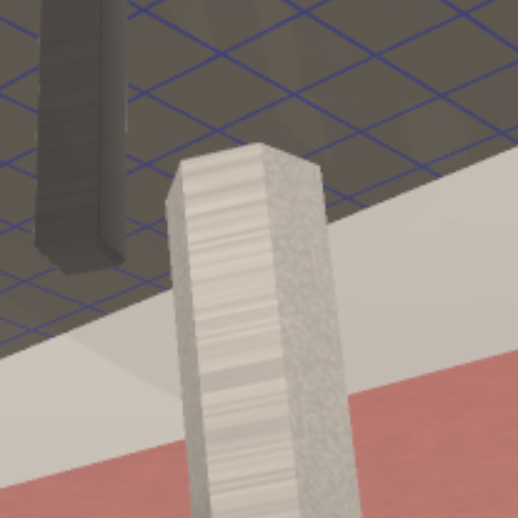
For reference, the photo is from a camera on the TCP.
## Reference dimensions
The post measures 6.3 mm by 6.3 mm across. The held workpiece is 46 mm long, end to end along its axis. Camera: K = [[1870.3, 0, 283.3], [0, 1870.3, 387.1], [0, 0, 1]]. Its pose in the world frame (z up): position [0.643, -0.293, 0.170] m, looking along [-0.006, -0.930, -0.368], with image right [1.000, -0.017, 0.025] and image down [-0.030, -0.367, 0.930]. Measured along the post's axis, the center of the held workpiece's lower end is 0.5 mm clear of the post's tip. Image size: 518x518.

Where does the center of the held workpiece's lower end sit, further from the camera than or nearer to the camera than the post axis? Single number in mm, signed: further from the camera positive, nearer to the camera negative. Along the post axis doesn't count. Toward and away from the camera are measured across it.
-16
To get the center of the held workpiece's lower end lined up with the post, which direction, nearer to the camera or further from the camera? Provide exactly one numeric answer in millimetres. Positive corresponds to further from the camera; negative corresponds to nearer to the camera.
+16
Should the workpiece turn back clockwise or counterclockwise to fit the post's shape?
counterclockwise
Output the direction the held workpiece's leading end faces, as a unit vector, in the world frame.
[-0.07, -0.01, -1.00]
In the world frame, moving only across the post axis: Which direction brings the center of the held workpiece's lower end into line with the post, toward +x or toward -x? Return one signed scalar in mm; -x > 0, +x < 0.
+15
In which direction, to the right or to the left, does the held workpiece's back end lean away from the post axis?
right
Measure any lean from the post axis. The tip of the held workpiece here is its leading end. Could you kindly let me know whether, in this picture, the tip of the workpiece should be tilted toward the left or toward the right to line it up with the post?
The tip should be tilted toward the right.
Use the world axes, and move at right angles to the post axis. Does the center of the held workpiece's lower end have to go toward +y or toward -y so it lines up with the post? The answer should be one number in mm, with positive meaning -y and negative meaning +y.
+15
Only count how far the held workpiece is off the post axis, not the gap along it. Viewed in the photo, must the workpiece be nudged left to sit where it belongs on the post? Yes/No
Yes
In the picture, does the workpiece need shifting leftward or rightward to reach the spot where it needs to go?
It needs shifting leftward.
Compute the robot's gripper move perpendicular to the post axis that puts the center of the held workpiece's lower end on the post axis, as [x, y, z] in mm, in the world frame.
[-14.9, -15.0, 0.0]
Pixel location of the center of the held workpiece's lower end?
[241, 180]
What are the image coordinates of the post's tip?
[80, 260]
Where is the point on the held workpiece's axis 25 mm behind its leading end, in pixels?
[270, 470]
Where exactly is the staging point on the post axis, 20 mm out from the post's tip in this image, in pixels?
[76, 473]
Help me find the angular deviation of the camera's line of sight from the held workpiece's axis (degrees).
62°
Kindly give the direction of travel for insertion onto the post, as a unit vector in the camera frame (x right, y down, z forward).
[-0.03, -0.93, 0.37]
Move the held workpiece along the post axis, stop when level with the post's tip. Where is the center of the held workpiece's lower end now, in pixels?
[241, 174]
